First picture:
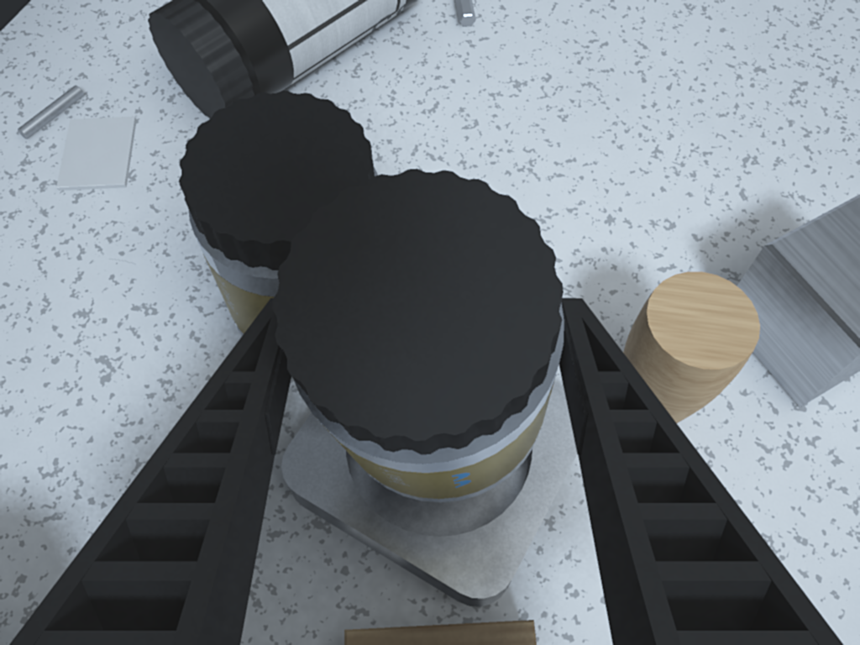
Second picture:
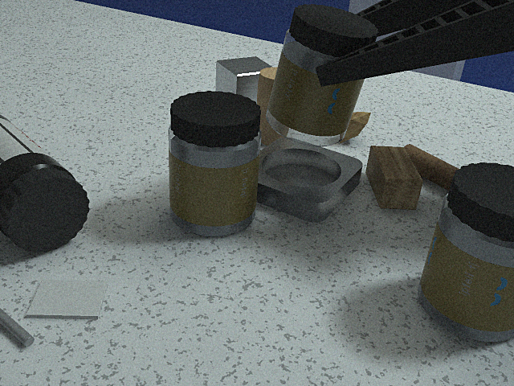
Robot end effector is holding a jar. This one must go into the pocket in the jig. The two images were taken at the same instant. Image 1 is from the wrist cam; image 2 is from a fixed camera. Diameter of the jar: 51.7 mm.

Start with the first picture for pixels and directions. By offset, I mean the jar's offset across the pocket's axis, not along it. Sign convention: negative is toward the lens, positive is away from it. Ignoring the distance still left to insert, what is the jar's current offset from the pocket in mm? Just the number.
1.1
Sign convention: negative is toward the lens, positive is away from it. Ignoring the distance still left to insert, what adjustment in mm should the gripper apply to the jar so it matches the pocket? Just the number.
-1.1
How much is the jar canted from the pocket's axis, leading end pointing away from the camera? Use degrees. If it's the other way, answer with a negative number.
+8
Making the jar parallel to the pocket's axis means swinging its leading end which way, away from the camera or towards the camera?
Towards
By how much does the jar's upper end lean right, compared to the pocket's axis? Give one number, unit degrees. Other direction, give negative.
-4
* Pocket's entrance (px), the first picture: (439, 442)
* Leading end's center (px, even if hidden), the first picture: (440, 398)
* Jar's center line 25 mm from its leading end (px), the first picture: (433, 370)
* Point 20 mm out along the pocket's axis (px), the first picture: (440, 416)
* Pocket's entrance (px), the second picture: (301, 166)
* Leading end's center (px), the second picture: (304, 126)
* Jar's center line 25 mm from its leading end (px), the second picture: (315, 90)
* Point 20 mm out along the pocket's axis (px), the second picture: (305, 139)
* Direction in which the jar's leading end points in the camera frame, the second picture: [-0.21, 0.80, 0.57]
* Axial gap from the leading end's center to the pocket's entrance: 29.3 mm
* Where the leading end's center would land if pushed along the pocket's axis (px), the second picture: (299, 166)
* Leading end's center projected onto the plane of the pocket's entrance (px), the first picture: (439, 438)
